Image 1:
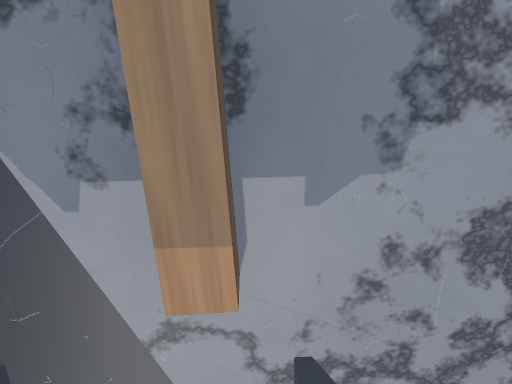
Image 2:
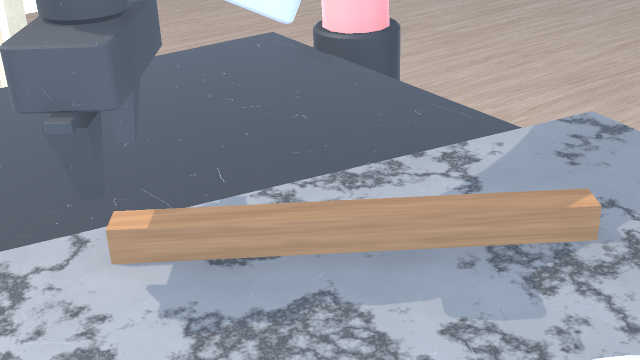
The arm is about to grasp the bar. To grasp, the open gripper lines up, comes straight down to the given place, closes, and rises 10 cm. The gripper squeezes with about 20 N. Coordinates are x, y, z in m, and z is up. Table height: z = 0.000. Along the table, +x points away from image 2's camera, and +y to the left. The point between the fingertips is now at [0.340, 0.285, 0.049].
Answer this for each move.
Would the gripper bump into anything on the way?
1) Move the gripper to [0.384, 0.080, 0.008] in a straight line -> Yes
